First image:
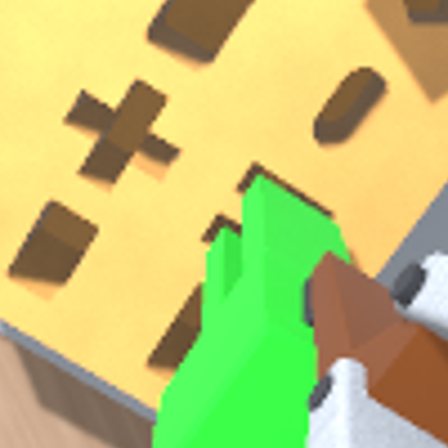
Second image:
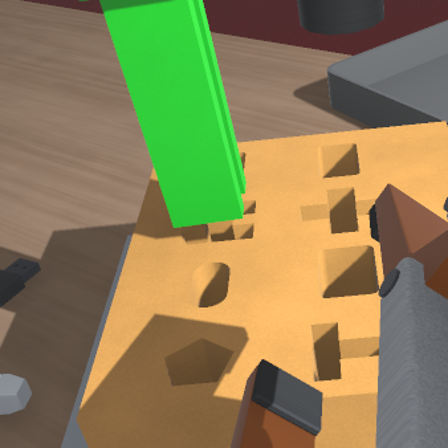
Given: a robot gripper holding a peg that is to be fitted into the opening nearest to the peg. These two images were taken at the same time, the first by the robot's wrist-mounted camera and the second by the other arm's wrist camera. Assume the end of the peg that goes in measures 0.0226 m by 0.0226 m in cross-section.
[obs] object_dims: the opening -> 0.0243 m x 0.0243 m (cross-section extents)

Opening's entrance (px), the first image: (268,227)
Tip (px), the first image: (272,237)
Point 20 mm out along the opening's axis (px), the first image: (266,253)
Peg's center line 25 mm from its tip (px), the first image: (276,273)
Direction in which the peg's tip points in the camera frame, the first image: [-0.03, -0.45, 0.89]
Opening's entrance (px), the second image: (219,221)
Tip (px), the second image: (211,204)
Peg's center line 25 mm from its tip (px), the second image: (192,136)
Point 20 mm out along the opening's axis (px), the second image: (207,169)
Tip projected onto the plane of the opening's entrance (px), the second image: (215,222)
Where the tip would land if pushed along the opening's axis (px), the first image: (273,229)

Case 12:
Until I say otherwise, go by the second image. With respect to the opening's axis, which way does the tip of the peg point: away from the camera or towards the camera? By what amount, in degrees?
1° away

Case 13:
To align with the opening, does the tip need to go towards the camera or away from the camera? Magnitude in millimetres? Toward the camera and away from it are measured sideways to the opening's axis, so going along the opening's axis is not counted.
0.1 mm away

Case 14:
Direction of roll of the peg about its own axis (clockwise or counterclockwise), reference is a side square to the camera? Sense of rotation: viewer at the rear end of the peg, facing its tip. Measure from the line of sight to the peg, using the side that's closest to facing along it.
Clockwise

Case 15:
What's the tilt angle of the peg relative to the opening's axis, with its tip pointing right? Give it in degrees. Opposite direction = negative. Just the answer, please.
+3

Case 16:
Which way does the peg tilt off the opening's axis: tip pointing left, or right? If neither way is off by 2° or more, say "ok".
Right
